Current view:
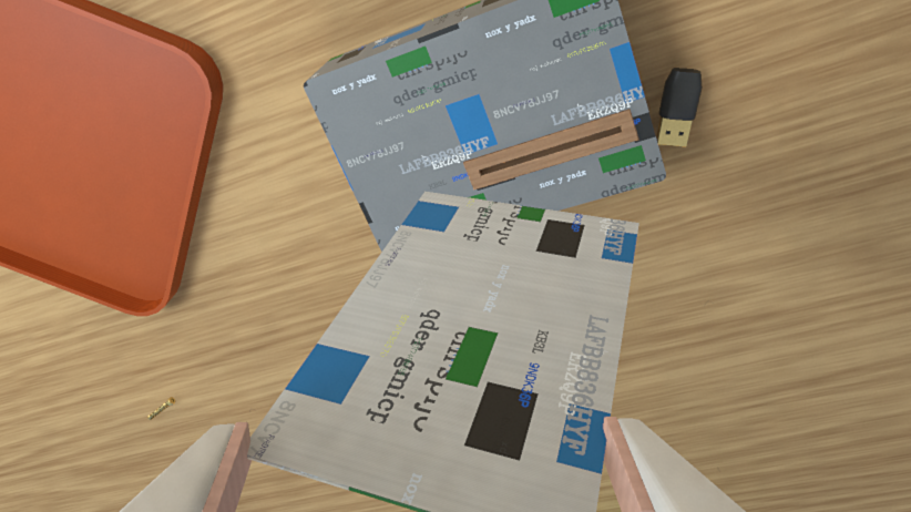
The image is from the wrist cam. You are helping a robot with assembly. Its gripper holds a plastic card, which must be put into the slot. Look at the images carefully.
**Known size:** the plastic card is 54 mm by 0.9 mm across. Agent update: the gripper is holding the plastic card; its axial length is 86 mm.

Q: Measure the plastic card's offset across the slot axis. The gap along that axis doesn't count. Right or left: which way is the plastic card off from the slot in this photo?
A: It's off to the left.

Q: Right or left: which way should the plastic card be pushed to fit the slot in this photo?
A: It should be pushed to the right.

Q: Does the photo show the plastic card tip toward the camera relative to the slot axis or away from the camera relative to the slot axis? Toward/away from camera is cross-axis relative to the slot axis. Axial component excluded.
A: toward

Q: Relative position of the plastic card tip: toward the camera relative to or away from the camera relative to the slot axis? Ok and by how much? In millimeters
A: toward, 21 mm

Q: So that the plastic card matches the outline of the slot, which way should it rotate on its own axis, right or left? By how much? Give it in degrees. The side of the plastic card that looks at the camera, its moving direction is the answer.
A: left, 21°

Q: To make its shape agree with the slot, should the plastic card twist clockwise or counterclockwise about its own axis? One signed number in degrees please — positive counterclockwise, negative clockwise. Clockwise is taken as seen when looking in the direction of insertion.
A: 21

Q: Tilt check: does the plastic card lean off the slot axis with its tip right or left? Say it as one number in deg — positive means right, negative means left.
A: 13

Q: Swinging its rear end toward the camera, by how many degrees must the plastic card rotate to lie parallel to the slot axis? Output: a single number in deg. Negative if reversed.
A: 4

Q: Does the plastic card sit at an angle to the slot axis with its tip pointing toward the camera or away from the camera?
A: toward

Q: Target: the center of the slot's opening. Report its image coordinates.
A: (548, 152)

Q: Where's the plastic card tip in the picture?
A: (526, 207)

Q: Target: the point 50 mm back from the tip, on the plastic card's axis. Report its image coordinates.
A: (469, 339)

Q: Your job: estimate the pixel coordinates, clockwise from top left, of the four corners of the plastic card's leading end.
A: (430, 191), (633, 221), (632, 224), (430, 194)

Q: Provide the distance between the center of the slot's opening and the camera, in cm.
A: 25.5 cm

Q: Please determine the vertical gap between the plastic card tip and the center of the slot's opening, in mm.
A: 88 mm

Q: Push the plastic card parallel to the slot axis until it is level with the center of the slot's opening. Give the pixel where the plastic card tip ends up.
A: (526, 101)
